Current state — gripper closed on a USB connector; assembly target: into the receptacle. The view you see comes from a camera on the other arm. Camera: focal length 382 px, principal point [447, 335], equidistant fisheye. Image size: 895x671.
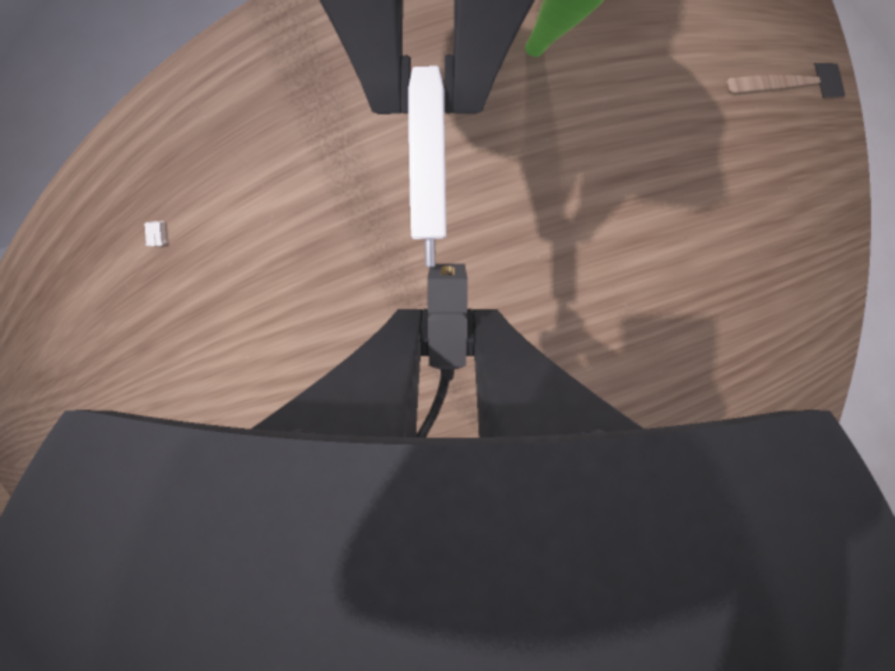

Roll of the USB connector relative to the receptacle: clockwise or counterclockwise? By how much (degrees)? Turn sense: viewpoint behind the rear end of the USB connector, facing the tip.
counterclockwise, 1°
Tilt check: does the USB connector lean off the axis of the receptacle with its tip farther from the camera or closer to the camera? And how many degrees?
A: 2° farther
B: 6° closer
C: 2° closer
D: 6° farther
B
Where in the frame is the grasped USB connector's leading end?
[430, 265]
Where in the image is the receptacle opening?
[447, 270]
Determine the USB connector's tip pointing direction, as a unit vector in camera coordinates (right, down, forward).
[0.02, 0.95, 0.31]
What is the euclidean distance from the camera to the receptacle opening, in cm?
9.3 cm
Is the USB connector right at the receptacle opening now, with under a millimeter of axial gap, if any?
yes
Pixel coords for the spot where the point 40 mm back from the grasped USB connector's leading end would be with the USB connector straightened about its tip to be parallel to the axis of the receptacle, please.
[429, 101]
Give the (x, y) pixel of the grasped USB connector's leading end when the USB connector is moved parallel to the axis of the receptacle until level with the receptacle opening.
[430, 268]
